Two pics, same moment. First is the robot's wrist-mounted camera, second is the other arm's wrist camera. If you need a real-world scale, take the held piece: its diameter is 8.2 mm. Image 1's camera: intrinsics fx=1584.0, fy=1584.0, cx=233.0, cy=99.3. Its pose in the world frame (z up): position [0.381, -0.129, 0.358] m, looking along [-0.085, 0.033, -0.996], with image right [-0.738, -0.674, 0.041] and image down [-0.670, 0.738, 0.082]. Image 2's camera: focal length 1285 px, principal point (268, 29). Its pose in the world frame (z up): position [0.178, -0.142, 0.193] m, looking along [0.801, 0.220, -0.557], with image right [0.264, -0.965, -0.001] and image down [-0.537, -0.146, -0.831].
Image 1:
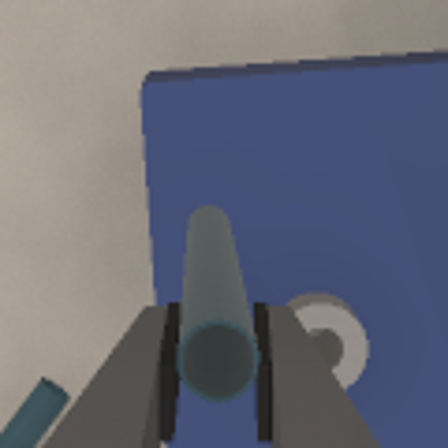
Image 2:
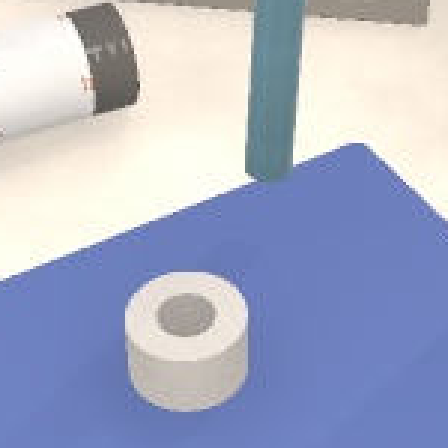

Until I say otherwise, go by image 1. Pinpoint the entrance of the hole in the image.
(321, 349)
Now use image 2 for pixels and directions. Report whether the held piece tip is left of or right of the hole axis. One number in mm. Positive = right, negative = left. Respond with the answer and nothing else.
+13.7
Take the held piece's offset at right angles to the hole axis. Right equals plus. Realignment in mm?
-13.7 mm
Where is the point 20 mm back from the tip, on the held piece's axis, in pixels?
(274, 70)
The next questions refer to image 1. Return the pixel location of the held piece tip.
(208, 226)
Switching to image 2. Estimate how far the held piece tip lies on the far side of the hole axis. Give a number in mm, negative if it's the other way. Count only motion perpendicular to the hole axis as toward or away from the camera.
+31.0
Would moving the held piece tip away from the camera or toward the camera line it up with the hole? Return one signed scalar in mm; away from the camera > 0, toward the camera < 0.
-31.0
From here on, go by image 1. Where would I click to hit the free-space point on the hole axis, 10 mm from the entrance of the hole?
(326, 362)
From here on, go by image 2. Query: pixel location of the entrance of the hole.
(186, 314)
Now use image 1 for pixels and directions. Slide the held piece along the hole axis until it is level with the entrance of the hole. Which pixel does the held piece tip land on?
(208, 224)
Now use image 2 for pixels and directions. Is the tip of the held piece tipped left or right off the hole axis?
left
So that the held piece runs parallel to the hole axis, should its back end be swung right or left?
left
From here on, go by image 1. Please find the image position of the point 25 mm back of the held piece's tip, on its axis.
(209, 238)
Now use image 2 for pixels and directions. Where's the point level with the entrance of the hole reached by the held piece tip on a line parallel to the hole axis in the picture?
(267, 179)
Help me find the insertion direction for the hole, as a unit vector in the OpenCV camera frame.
[0.00, 0.83, 0.56]
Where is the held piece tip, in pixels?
(267, 168)
